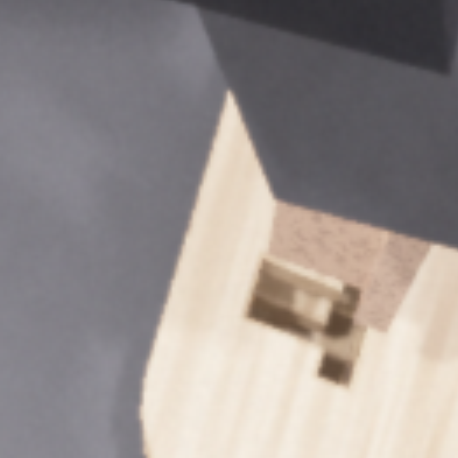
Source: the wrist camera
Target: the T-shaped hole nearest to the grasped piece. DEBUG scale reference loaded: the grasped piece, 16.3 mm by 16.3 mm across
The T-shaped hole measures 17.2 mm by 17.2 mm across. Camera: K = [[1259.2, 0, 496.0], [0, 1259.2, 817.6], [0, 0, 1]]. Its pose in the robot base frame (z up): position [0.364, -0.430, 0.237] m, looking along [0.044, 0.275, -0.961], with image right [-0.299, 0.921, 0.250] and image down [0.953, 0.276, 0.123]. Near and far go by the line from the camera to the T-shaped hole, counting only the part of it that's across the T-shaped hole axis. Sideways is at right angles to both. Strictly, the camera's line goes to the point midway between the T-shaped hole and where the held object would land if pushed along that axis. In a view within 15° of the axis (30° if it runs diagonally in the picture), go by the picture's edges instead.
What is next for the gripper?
It's lined up and straight, so push it straight in.
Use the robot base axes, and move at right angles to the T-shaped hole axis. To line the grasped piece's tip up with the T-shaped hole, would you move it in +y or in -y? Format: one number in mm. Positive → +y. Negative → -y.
-0.4
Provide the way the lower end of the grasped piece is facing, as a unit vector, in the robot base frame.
[0.02, 0.03, -1.00]
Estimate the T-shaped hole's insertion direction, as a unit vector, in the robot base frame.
[0.00, 0.00, -1.00]
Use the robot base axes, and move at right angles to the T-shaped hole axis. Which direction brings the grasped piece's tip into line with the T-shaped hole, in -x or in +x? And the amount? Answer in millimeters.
-x, 0.2 mm
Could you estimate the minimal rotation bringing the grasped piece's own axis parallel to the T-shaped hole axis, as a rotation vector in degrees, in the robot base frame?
[-2, 1, 0]
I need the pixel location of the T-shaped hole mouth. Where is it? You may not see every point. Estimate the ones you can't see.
[311, 309]
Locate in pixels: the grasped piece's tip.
[340, 247]
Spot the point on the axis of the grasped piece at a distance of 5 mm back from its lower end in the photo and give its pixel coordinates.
[344, 233]
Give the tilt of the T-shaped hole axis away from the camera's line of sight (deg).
16 degrees
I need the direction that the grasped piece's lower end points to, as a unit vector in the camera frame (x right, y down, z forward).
[-0.23, -0.09, 0.97]
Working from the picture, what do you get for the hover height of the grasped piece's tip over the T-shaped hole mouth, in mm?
30.3 mm
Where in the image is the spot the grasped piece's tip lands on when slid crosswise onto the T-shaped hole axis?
[337, 244]
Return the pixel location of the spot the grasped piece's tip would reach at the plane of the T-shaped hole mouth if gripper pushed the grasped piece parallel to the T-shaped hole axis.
[313, 311]
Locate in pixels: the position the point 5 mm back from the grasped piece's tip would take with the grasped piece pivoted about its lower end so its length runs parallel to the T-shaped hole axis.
[345, 234]
